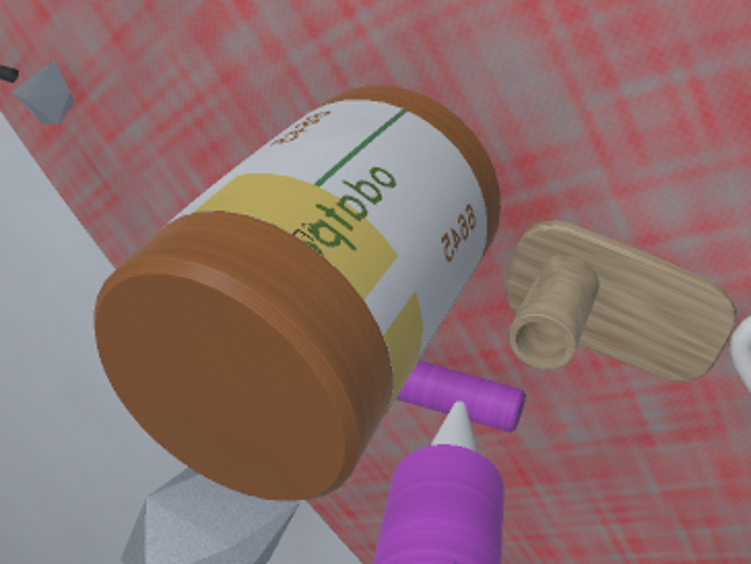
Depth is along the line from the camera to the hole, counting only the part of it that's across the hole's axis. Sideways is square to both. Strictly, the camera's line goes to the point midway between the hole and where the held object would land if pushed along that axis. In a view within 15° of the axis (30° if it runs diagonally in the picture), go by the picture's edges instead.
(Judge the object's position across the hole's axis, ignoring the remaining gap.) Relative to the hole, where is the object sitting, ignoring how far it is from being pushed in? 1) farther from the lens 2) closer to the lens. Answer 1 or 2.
2

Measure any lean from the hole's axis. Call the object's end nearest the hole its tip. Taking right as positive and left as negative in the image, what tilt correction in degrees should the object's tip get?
11°

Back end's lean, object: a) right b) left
a

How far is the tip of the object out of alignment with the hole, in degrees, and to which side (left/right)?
11 degrees, left

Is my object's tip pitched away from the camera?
Yes.

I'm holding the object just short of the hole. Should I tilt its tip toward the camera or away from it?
Toward the camera.

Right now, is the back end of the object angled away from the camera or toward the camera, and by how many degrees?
Toward the camera, 15 degrees
